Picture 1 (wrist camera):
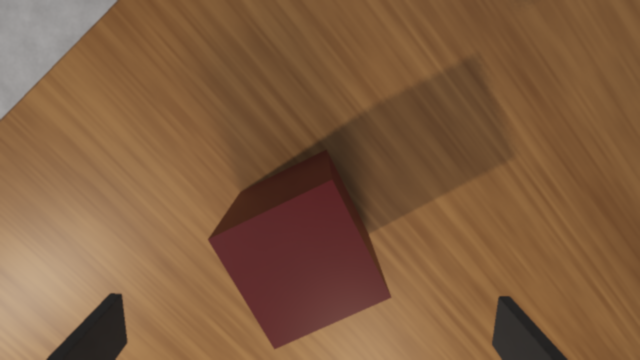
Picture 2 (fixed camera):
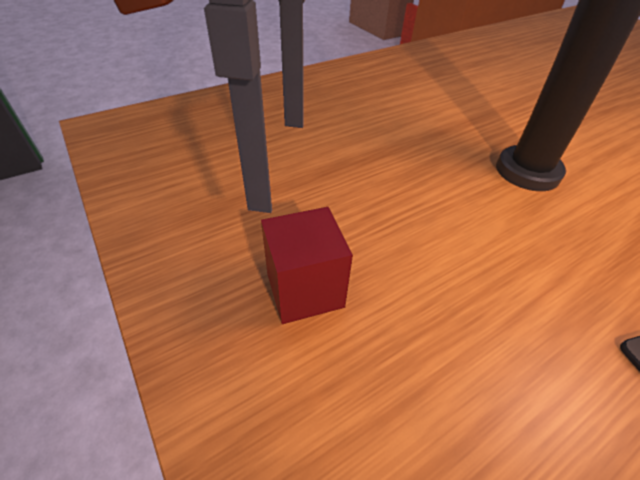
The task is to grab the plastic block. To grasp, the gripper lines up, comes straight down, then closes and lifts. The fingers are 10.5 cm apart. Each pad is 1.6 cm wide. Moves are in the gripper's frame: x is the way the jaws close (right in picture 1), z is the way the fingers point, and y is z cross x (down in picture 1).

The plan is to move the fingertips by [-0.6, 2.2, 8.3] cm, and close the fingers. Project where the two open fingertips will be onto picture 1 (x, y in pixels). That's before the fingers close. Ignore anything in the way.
[196, 260] and [404, 262]

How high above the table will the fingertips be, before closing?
7.2 cm

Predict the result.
It's held firmly, and lifts cleanly.
